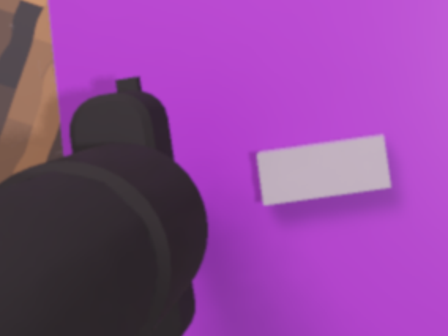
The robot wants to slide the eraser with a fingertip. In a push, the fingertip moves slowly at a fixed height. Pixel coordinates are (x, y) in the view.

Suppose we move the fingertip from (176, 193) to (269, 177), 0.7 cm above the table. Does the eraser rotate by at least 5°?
No.
